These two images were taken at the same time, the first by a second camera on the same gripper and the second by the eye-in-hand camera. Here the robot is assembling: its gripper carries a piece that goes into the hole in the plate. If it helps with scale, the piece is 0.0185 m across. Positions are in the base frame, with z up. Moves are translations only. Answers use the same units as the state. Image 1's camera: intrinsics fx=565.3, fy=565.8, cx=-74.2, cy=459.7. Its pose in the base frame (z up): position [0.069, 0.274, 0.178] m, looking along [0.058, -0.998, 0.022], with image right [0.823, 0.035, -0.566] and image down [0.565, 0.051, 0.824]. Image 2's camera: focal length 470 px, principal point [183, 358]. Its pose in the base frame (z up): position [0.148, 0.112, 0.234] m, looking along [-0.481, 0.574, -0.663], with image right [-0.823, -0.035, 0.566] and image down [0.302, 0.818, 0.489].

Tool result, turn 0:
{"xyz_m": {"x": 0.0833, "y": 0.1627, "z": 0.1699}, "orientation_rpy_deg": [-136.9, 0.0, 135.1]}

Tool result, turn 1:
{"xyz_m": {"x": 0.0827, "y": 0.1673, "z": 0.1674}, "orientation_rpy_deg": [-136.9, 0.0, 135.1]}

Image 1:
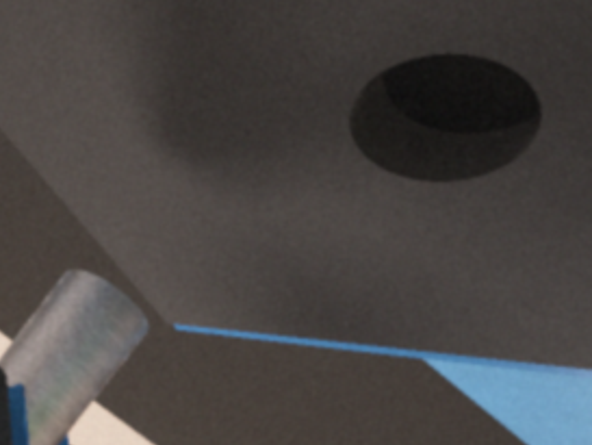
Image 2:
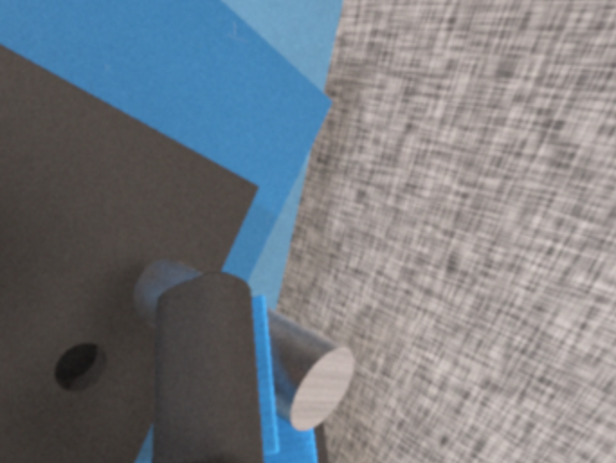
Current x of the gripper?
0.0827
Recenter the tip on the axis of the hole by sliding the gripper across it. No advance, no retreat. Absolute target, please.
{"x": 0.0976, "y": 0.2036, "z": 0.1674}
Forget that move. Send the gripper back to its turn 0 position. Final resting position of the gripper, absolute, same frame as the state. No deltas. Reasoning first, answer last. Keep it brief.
Now at {"x": 0.0827, "y": 0.1673, "z": 0.1674}
Move by {"x": 0.0006, "y": -0.0046, "z": 0.0025}
x: 0.0827 + 0.0006 = 0.0833
y: 0.1673 - 0.0046 = 0.1627
z: 0.1674 + 0.0025 = 0.1699
Final answer: {"x": 0.0833, "y": 0.1627, "z": 0.1699}
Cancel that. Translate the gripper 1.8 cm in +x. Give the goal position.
{"x": 0.1007, "y": 0.1673, "z": 0.1674}
